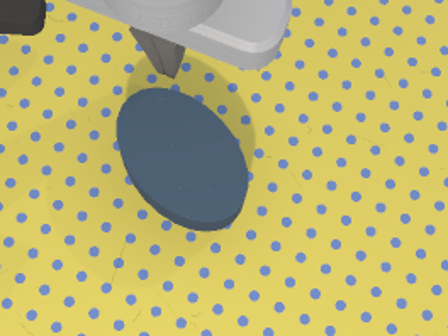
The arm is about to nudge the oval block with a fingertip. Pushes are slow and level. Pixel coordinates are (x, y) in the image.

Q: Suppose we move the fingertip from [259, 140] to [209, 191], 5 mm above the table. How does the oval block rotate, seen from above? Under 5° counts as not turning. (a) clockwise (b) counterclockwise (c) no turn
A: a
